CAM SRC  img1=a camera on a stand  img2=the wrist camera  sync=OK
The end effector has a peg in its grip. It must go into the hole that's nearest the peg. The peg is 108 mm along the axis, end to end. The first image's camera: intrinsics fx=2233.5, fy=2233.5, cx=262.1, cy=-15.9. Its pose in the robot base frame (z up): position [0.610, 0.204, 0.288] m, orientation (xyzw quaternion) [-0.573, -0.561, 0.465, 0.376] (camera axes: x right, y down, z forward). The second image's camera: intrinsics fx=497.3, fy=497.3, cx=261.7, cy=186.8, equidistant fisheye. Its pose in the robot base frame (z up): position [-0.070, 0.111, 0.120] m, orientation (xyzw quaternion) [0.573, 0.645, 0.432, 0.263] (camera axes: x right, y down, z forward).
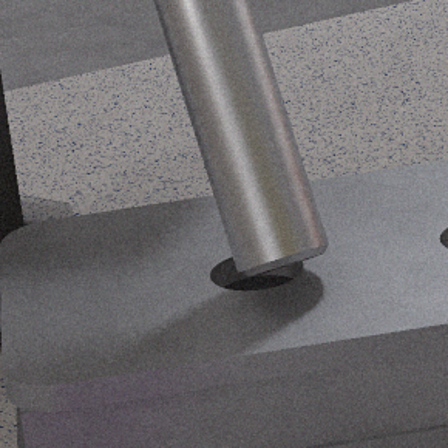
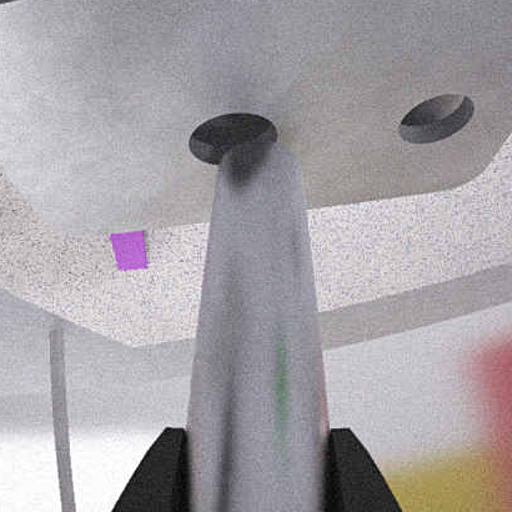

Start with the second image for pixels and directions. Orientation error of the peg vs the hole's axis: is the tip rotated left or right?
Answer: right

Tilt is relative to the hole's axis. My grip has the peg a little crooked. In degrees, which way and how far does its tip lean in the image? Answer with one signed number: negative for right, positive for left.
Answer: -6°
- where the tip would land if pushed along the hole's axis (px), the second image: (257, 159)
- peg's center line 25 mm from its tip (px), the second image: (259, 224)

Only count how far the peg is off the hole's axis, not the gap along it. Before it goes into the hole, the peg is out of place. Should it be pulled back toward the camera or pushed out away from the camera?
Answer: Pulled back

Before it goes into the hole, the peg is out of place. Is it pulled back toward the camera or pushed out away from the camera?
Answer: Pushed out
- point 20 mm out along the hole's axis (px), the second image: (242, 201)

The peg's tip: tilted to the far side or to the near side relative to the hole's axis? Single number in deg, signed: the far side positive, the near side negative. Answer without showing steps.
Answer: +27
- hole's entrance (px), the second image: (233, 141)
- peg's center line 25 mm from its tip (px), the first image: (258, 177)
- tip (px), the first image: (285, 265)
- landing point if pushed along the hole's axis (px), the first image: (287, 283)
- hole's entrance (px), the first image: (256, 270)
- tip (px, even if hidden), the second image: (259, 173)

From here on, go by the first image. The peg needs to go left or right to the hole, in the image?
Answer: Left

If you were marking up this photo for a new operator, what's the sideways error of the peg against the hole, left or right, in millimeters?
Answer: Right, 8.0 mm
